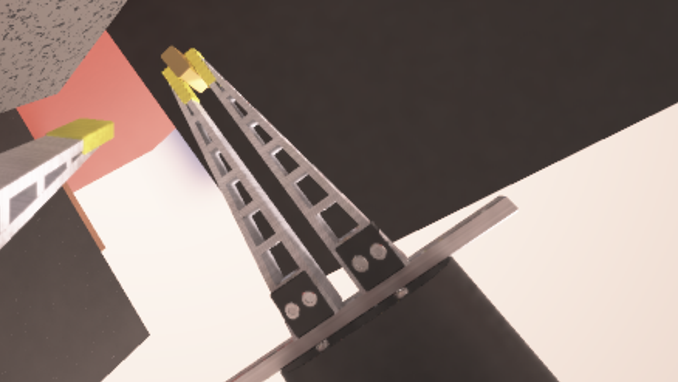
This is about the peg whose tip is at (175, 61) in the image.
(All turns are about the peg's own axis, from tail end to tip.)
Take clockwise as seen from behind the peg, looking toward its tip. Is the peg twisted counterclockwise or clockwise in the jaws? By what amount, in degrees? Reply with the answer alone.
clockwise, 5°
